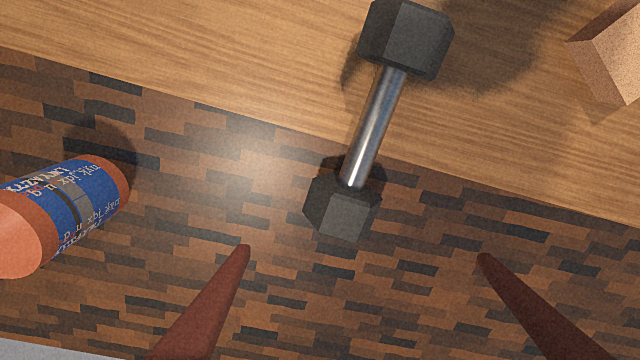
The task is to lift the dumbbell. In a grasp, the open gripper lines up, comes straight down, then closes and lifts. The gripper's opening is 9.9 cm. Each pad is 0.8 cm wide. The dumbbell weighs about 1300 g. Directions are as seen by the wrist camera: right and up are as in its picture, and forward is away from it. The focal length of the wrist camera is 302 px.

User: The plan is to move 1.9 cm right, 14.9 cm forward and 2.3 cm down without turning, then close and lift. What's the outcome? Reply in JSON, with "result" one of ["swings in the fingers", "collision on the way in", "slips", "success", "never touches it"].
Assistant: {"result": "never touches it"}
